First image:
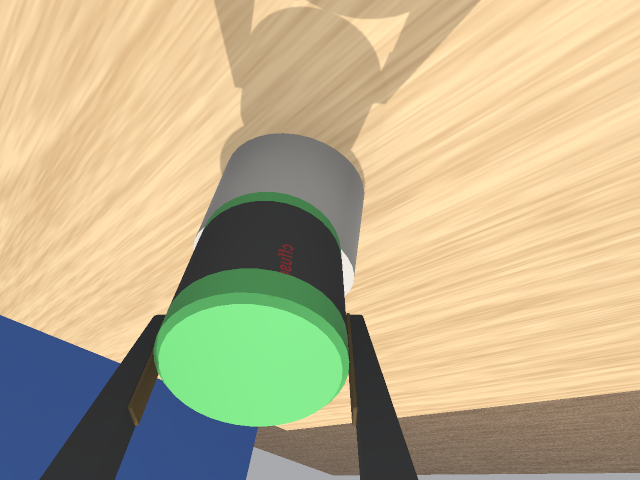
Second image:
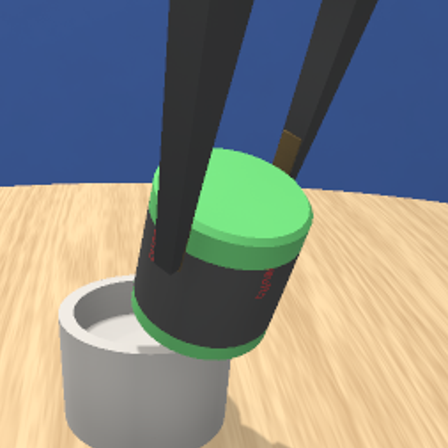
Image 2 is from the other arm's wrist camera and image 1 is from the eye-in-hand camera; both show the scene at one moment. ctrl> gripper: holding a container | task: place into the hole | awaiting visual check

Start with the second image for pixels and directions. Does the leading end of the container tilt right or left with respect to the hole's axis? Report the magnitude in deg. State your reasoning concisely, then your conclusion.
Leading end at (199,309)
50 mm back along its center line: (229,211)
If it were straight, that would be at (206,189)
The difference has a component of 21.2 px right
At about 2.82 px/mm, that's 21.2 / 2.82 = 7.5 mm
Its back end leans asin(7.5 / 50) = 9° that way, so its leading end points left
Final answer: 9 degrees left
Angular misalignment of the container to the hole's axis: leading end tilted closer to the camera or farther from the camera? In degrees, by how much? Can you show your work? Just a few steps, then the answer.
If it were straight, the container would be seen about 64° from end-on
It's seen about 46° from end-on
Its back end leans 64 - 46 = 18° closer to the camera, so its leading end points farther from the camera
Final answer: 18 degrees farther
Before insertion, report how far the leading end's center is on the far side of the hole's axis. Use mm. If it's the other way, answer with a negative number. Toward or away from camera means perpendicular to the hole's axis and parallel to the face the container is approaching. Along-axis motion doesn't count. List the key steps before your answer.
The second image: leading end at (199,309), hole at (146,309)
The first image: leading end at (271,251), hole at (273,269)
Let g be the gap along the axis, d the offset away from the second image's camera, and s the offset to the right in the second image
s ≈ 22.4 mm
In the second image it looks 0.4 mm out along the axis: 0.89 g + 0.45 d - 0.02 s = 0.4
In the first image it looks -2.5 mm across the axis (right is positive): -0.6 d - 0.8 s = -2.5
Solving: g = 13.9 mm, d = -25.7 mm
Final answer: -25.7
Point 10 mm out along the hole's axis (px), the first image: (268,286)
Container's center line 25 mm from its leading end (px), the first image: (264,292)
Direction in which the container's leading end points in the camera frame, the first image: [0.00, -0.55, 0.84]
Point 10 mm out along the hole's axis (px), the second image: (146,289)
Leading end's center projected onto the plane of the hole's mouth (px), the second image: (197,340)
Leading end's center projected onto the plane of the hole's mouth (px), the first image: (279,225)
